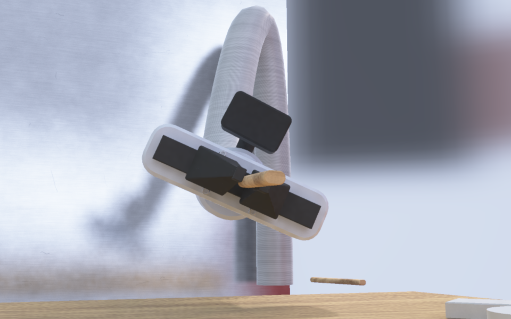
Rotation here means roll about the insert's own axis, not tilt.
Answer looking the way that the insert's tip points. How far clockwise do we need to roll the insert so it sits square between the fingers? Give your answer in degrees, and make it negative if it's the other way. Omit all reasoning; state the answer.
-19

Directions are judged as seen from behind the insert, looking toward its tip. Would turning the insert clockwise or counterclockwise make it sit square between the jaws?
Counterclockwise

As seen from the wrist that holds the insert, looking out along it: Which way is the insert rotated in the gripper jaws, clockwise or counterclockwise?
Clockwise
